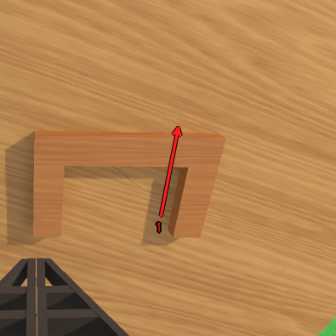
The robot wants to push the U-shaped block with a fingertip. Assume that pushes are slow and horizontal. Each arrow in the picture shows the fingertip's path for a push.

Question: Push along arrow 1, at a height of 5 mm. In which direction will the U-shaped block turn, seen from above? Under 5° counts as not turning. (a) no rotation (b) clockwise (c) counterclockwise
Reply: c
